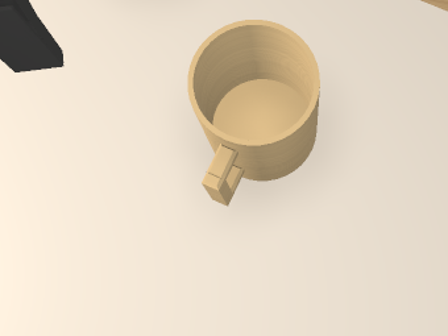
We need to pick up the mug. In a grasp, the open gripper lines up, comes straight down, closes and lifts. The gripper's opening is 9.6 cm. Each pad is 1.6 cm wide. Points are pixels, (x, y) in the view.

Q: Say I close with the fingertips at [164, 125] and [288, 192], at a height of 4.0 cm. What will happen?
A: It's held firmly, and lifts cleanly.
